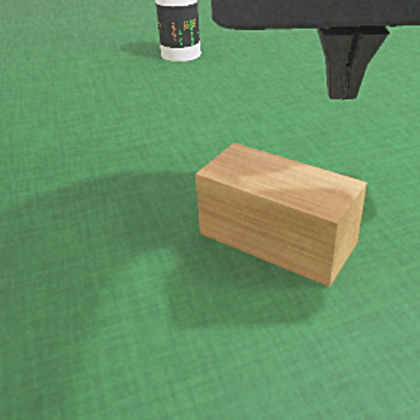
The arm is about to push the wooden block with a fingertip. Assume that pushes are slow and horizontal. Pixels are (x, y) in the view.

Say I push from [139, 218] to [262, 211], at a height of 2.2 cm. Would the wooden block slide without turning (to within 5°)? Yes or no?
No
